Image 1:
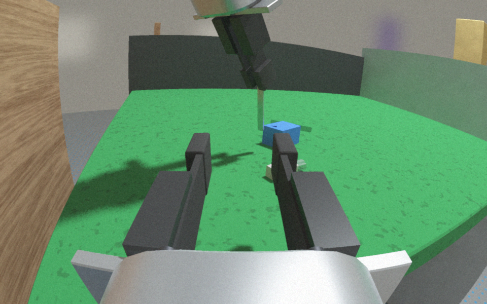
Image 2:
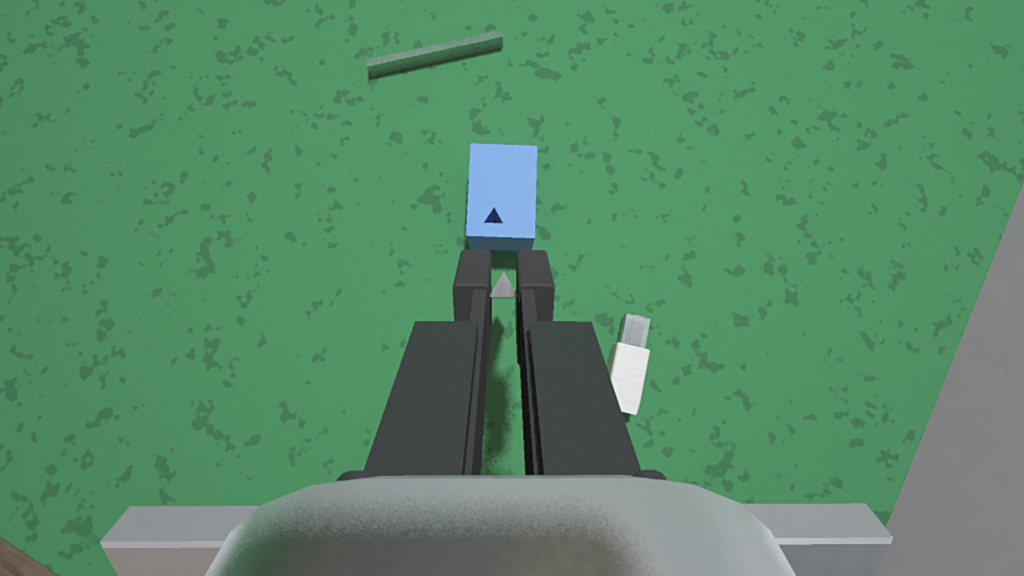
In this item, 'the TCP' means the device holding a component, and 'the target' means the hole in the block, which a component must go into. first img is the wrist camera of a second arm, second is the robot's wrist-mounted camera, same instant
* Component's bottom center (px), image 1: (261, 130)
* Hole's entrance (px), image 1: (274, 126)
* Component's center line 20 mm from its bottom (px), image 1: (261, 114)
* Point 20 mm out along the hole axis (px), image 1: (276, 111)
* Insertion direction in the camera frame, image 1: [-0.07, 0.93, 0.36]
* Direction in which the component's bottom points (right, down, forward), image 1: [0.02, 0.89, 0.46]
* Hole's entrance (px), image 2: (493, 217)
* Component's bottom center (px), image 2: (503, 293)
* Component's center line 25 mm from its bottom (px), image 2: (503, 292)
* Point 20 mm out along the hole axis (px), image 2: (492, 202)
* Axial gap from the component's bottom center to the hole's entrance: 2.2 mm
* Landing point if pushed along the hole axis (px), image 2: (503, 293)
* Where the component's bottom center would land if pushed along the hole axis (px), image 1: (261, 131)
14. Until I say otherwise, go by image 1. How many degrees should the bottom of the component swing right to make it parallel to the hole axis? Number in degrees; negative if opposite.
-4
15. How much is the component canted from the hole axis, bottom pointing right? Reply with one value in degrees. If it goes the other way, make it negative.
4
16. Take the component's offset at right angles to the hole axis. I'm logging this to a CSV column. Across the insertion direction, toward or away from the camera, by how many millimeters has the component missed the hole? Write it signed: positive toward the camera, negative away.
32.1
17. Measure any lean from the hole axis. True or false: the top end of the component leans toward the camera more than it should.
True
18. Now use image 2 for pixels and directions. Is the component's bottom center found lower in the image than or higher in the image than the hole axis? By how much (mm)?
Lower, 35.8 mm
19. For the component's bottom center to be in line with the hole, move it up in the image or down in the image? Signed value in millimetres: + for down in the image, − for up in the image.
-35.8
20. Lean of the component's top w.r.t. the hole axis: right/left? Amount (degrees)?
0 deg
